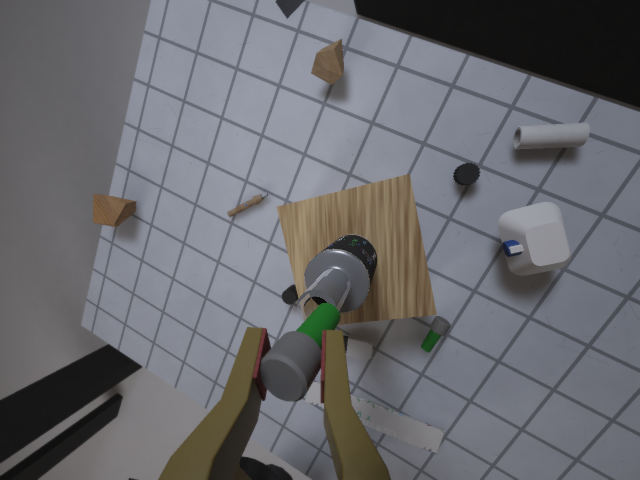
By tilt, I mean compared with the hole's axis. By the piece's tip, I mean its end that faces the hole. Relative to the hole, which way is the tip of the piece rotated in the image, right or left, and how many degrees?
Right, 8 degrees

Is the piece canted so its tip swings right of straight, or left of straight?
Right

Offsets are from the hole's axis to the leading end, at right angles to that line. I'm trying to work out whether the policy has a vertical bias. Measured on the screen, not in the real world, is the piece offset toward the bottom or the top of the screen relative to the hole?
Top

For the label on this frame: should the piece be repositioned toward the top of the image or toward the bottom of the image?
Bottom

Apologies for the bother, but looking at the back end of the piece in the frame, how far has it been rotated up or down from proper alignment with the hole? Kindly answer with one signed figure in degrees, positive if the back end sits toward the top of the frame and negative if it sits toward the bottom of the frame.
-8°

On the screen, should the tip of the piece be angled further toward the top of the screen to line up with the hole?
No

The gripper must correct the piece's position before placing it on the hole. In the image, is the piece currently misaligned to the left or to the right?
To the right
